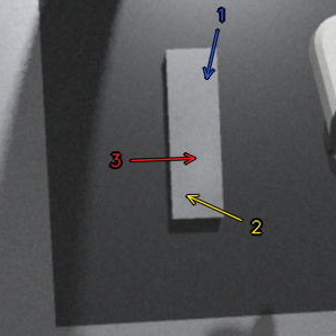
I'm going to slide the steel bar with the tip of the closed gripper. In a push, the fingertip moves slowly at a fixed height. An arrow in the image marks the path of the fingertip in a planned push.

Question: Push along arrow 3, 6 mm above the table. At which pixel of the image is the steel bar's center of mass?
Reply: (193, 134)

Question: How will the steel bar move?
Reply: It slides, and turns counterclockwise by about 20° (seen from above).
